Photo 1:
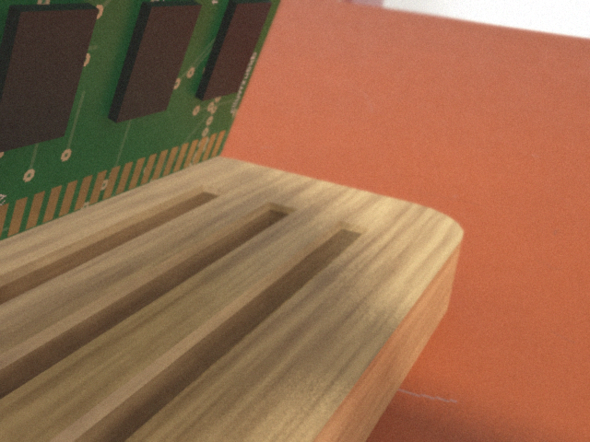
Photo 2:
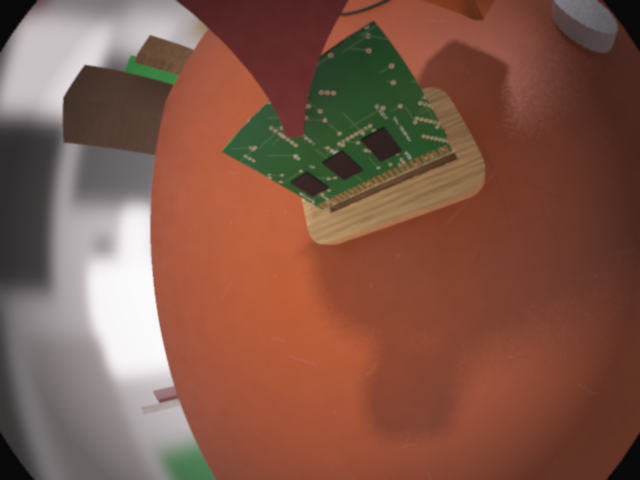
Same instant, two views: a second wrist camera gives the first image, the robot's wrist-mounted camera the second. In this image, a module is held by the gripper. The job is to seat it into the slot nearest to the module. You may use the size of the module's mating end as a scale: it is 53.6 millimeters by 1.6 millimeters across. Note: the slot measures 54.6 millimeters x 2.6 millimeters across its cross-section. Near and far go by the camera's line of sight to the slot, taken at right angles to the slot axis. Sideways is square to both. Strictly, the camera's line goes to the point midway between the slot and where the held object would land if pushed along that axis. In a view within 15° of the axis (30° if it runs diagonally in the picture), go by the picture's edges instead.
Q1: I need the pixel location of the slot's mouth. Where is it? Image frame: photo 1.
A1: (62, 260)
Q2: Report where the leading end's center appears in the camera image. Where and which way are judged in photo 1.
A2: (64, 210)
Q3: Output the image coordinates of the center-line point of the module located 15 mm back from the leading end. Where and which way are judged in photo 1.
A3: (107, 62)
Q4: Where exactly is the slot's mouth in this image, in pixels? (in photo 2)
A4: (386, 184)
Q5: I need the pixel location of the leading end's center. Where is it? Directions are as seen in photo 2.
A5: (380, 181)
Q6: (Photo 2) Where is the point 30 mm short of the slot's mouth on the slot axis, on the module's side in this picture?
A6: (340, 157)
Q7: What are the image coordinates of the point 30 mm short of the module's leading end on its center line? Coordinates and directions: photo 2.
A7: (322, 126)
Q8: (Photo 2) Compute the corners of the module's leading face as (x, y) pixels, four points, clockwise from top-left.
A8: (323, 206), (449, 149), (450, 152), (323, 209)
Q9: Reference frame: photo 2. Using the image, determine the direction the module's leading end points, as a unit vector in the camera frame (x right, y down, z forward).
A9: [0.67, 0.31, 0.68]
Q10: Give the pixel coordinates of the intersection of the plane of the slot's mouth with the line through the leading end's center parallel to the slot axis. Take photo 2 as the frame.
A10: (386, 184)
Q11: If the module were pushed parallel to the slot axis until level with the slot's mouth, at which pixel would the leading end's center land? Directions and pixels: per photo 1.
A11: (65, 258)
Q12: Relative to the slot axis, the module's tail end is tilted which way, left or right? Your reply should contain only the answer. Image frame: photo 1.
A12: Right
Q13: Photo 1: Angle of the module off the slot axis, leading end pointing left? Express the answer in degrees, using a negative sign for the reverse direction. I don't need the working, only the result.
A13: 13
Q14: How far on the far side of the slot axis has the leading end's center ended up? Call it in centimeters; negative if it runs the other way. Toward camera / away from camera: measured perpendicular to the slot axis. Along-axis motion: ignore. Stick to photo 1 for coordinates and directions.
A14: 0.0
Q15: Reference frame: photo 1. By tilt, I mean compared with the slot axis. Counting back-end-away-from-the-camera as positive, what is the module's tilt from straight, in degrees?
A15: -12 degrees
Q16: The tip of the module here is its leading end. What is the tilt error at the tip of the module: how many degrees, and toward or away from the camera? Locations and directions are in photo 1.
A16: 12° away from the camera
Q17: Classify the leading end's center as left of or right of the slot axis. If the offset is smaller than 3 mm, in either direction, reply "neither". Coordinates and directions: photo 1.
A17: neither
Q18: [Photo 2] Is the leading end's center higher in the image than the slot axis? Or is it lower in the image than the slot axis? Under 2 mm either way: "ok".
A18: ok
